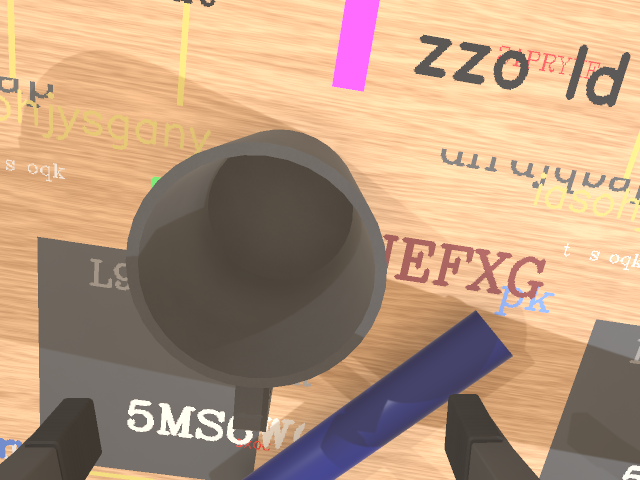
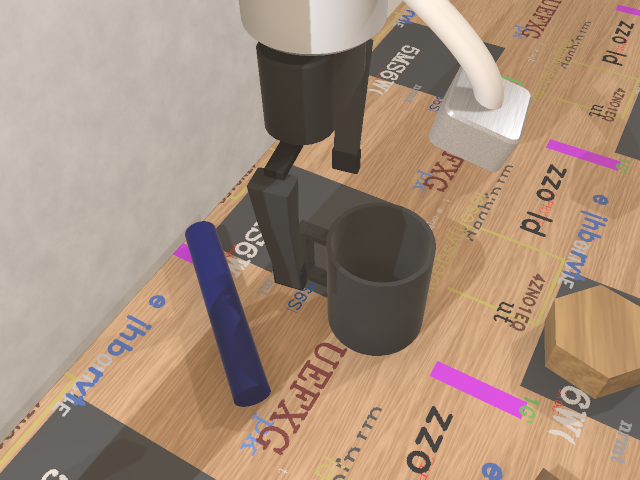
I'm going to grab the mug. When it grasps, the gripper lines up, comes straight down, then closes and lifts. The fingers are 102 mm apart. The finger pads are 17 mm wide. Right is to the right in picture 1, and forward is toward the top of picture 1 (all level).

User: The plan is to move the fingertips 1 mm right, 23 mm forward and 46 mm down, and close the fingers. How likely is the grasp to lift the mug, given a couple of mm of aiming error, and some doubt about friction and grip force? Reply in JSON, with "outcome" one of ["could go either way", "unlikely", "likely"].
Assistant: {"outcome": "likely"}

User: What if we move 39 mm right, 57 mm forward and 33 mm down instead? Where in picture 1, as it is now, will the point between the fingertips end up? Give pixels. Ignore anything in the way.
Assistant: (396, 210)

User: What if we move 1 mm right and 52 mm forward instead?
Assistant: (269, 256)

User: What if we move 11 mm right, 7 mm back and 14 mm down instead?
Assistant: (310, 415)

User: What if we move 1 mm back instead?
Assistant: (272, 427)
